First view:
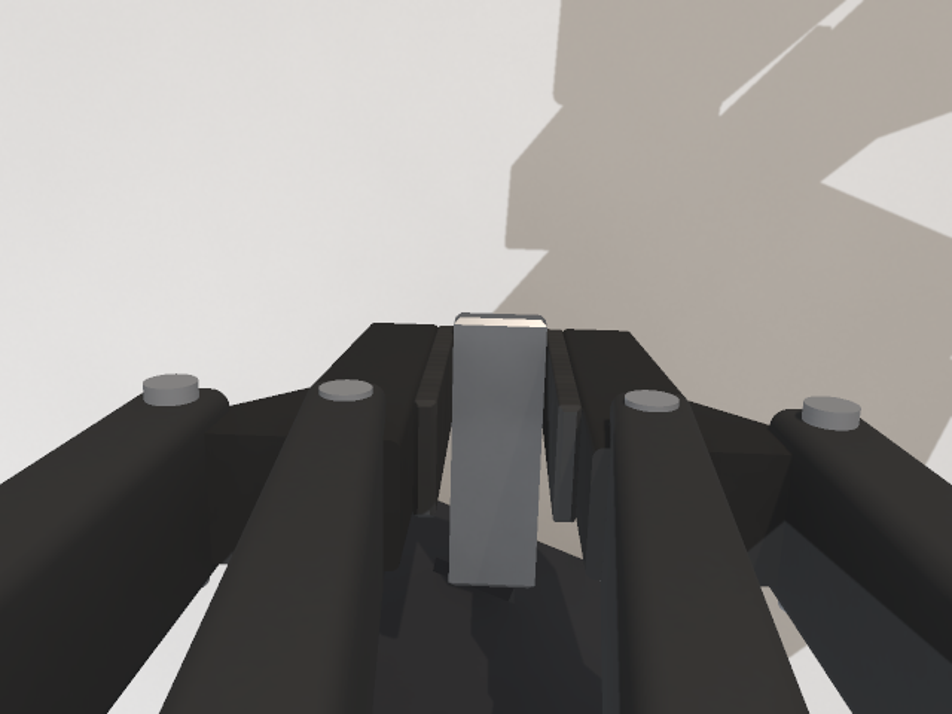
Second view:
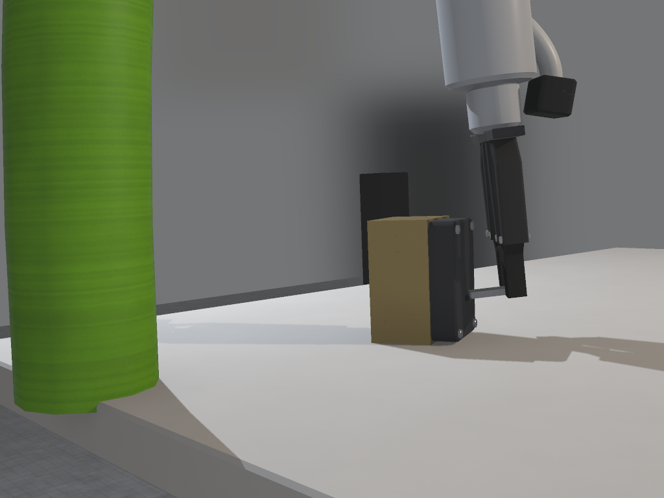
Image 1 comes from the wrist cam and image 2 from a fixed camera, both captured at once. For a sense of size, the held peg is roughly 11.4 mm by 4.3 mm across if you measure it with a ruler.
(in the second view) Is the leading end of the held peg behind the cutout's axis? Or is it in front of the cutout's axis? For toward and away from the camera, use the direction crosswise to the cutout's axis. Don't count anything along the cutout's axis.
in front
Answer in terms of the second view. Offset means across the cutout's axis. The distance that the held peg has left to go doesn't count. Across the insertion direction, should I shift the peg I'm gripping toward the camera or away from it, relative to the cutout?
I should shift it away from the camera.
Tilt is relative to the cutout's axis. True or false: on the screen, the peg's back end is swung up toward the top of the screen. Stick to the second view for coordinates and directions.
True
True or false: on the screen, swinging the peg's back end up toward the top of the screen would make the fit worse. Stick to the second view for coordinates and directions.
True
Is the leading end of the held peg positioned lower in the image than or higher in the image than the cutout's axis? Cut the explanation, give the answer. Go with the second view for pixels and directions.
higher
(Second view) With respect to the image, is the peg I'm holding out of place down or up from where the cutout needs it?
up
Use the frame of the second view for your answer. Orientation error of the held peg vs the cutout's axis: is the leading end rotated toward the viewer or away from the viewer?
toward
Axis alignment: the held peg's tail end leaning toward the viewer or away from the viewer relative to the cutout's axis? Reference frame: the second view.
away
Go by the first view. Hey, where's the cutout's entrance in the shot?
(474, 580)
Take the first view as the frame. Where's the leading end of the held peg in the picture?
(491, 581)
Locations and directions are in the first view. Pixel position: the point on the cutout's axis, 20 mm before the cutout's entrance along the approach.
(530, 452)
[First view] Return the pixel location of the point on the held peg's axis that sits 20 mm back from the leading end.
(496, 442)
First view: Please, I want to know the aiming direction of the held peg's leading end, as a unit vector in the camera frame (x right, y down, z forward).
[-0.03, 0.96, 0.26]
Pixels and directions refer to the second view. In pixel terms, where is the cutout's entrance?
(467, 298)
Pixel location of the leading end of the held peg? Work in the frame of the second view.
(469, 294)
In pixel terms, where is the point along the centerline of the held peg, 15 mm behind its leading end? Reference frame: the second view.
(491, 291)
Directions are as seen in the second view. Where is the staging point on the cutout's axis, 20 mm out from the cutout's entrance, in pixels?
(497, 298)
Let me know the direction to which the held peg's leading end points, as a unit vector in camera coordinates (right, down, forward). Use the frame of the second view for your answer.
[-0.99, 0.12, 0.05]
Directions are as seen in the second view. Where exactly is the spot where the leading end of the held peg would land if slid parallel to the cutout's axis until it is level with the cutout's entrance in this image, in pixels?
(466, 294)
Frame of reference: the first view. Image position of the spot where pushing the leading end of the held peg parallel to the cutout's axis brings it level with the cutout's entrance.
(486, 593)
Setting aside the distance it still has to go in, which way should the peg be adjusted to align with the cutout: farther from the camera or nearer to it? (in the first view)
Farther
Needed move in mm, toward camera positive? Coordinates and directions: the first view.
-2.5 mm
